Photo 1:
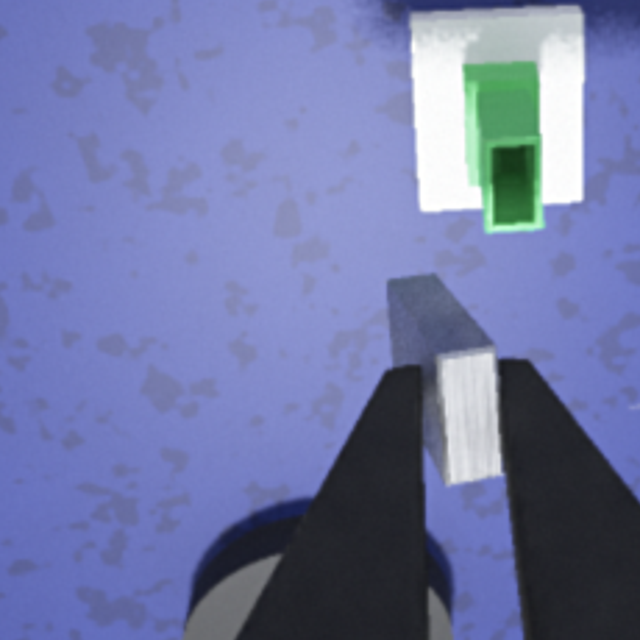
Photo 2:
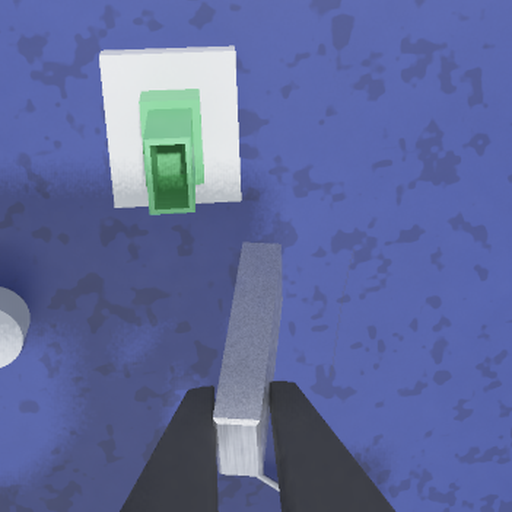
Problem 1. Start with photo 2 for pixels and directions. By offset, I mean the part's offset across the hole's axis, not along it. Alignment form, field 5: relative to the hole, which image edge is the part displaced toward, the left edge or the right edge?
Right edge

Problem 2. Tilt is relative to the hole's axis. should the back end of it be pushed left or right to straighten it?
right

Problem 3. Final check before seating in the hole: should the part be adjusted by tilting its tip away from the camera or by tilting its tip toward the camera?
It should be adjusted by tilting its tip 18° away from the camera.

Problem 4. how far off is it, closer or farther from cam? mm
farther, 1.1 mm
